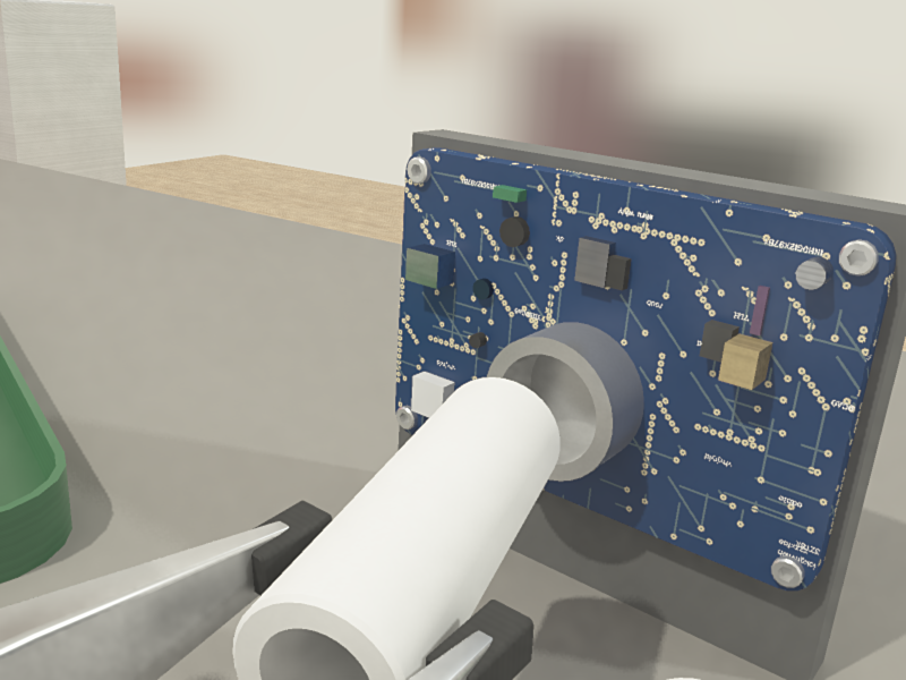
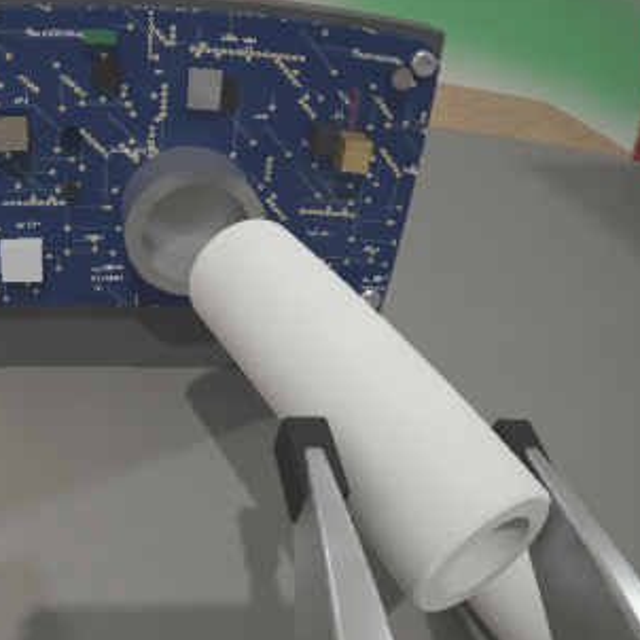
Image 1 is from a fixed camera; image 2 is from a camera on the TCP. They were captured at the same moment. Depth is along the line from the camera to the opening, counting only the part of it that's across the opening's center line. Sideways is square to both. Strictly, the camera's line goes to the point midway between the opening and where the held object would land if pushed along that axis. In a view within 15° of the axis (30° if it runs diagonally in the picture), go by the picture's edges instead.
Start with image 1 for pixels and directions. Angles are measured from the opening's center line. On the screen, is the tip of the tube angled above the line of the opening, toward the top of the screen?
Yes

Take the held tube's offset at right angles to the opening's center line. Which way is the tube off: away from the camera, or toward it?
toward

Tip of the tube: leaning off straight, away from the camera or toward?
Away

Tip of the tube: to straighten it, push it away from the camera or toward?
Toward
